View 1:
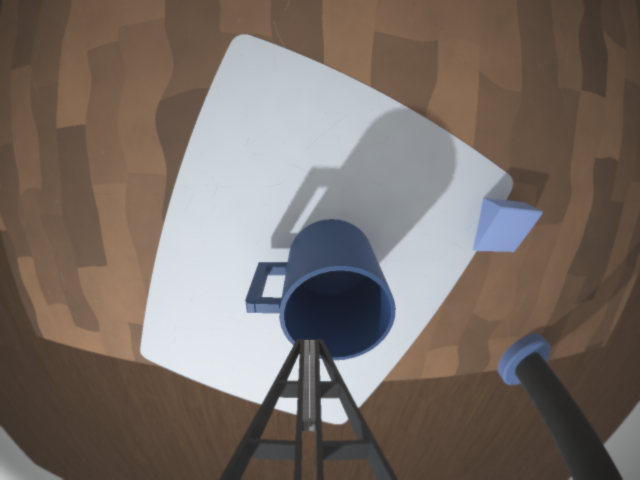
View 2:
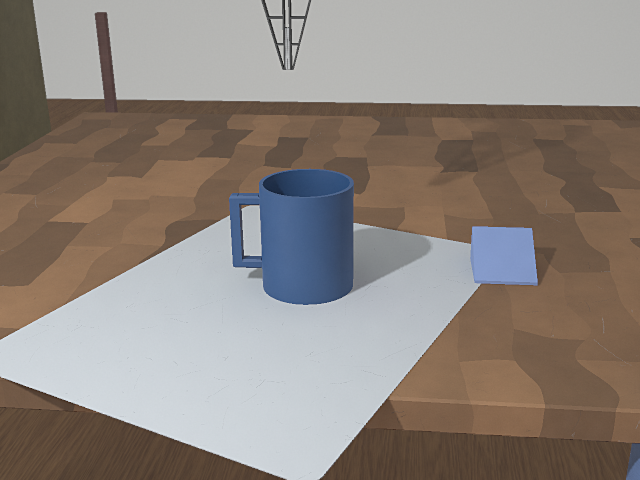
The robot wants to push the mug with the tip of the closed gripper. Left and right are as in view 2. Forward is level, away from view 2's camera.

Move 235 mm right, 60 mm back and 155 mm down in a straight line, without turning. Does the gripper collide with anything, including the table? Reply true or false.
false
